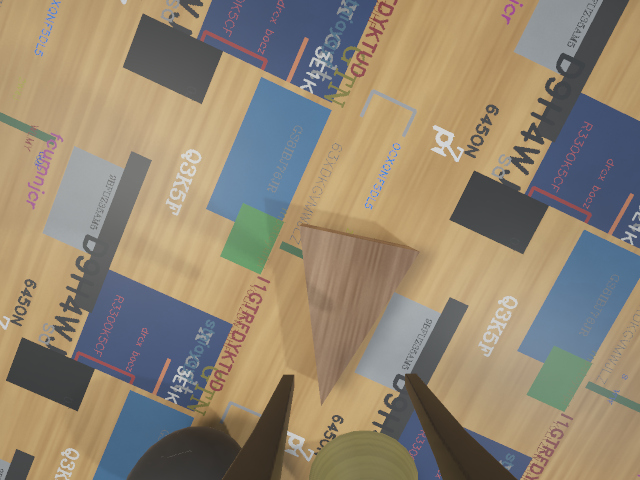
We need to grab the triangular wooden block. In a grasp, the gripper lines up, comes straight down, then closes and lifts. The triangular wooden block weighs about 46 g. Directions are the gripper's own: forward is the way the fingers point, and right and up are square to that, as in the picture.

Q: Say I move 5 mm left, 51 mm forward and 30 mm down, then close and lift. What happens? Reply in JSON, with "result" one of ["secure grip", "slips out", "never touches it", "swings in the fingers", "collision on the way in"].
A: {"result": "secure grip"}

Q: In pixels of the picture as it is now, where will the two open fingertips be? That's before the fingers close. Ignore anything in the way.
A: (295, 382) and (375, 382)
